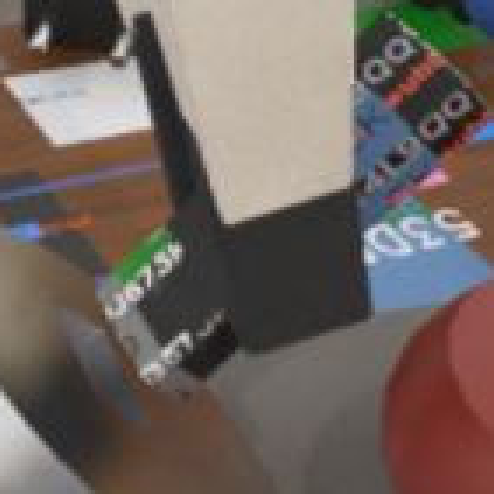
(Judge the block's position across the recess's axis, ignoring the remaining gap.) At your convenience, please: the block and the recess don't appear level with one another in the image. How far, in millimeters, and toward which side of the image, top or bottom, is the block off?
Toward the bottom, 1.5 mm

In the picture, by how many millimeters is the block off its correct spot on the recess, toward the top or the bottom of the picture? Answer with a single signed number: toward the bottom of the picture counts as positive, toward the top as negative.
+1.5 mm
